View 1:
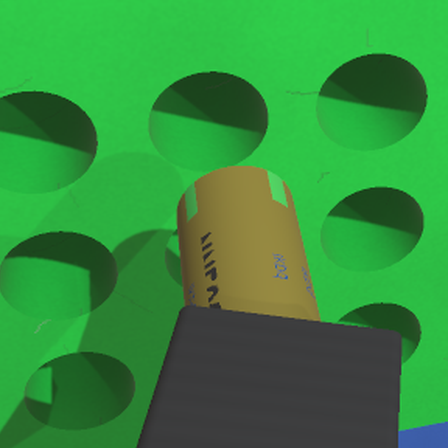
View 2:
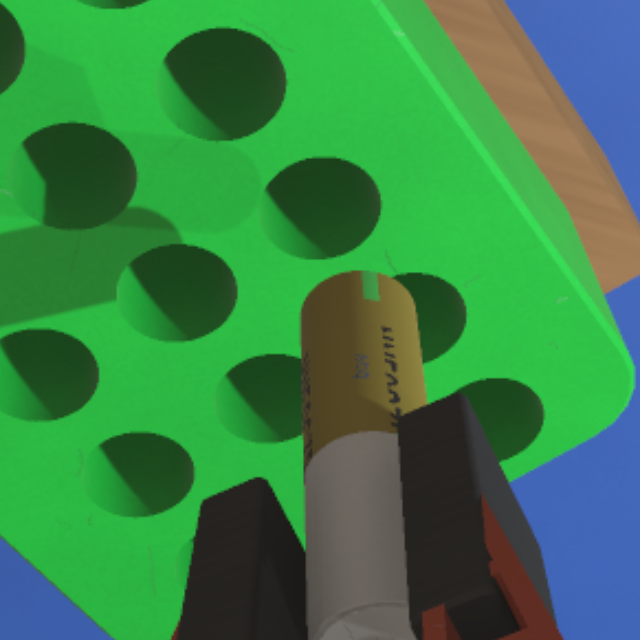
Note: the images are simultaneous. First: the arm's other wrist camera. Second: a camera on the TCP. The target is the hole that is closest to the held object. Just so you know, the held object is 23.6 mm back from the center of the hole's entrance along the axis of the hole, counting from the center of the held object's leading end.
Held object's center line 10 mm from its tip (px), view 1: (244, 265)
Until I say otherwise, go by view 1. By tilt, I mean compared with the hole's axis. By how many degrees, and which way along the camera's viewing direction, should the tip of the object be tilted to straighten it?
4° away from the camera
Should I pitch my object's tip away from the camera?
Yes.
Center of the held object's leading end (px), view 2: (358, 314)
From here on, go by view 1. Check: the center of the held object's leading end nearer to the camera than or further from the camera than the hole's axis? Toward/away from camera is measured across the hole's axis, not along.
Nearer
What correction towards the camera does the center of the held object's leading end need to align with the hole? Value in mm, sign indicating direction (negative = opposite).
-2
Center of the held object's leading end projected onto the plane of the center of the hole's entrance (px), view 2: (337, 208)
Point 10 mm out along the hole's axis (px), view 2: (327, 251)
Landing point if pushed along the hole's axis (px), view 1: (217, 109)
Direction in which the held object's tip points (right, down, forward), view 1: [-0.25, -0.55, 0.80]
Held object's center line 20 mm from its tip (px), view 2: (366, 429)
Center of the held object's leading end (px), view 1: (235, 208)
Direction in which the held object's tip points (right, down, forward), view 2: [-0.04, -0.51, 0.86]
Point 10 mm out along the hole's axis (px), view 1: (215, 161)
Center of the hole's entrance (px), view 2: (320, 209)
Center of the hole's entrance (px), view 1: (209, 122)
